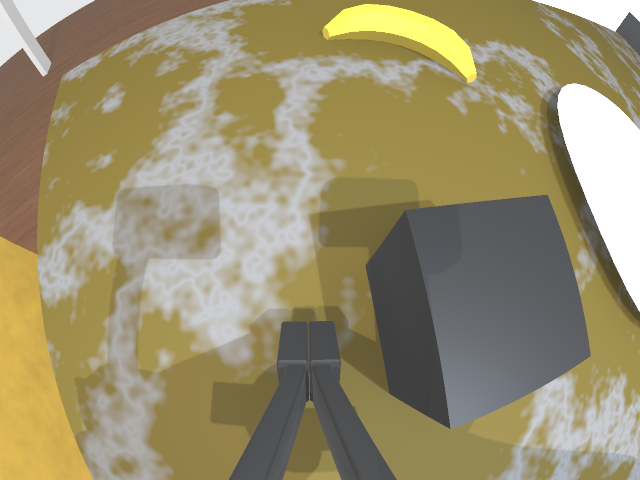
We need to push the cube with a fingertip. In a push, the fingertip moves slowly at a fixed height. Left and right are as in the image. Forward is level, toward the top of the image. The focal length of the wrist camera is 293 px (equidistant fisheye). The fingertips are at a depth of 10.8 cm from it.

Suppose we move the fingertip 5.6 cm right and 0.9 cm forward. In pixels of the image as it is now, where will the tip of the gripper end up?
(442, 316)

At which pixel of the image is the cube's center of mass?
(469, 308)

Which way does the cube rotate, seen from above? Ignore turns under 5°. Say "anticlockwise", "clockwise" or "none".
none
